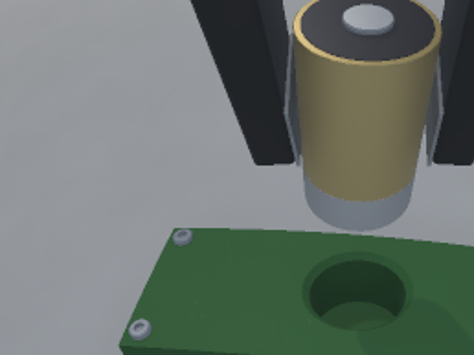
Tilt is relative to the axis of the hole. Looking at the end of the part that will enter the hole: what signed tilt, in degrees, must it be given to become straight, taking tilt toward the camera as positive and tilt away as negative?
15.6°

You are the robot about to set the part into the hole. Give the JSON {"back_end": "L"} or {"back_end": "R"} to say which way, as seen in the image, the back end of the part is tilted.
{"back_end": "R"}

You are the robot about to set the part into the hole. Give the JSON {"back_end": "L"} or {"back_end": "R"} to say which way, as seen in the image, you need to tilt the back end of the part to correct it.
{"back_end": "L"}
